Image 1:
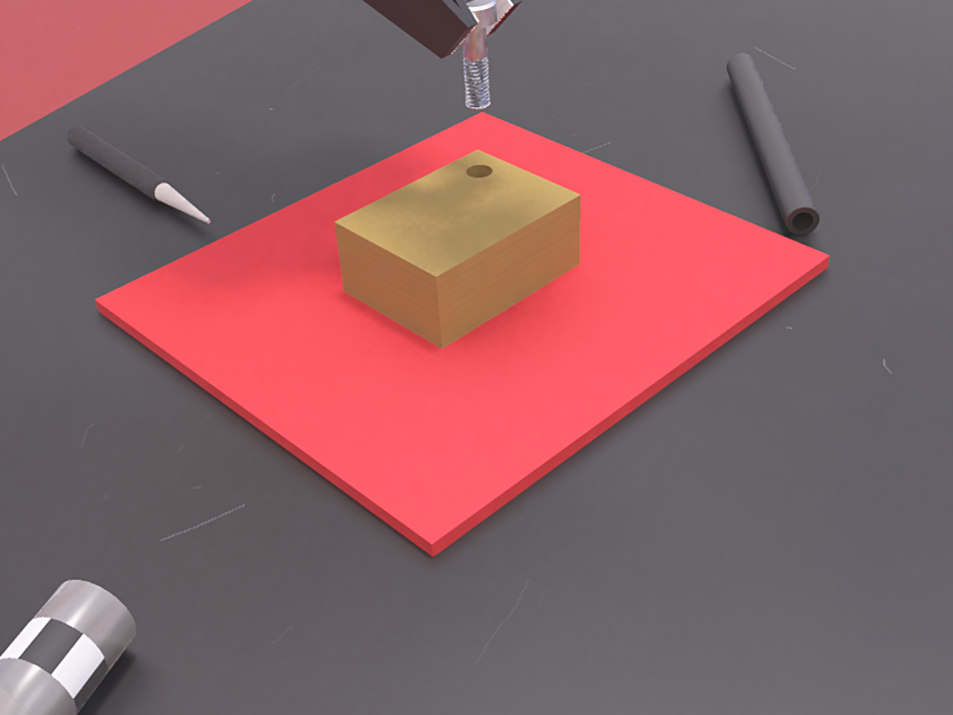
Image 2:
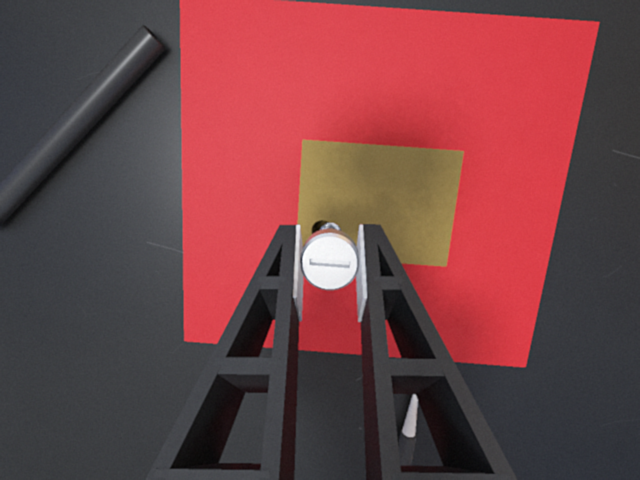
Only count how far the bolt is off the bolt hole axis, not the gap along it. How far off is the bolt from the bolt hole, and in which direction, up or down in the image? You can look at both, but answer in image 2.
4 mm up
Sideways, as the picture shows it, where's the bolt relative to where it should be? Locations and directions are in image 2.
Too far right
